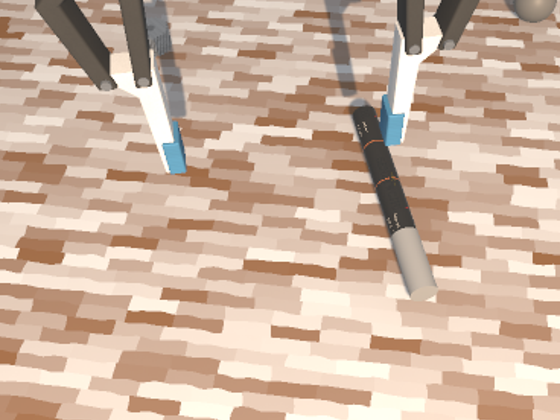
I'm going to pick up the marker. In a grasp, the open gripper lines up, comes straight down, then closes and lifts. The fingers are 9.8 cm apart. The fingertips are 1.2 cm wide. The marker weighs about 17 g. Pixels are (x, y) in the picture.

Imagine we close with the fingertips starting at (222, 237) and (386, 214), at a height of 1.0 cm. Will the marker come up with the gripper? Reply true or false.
false
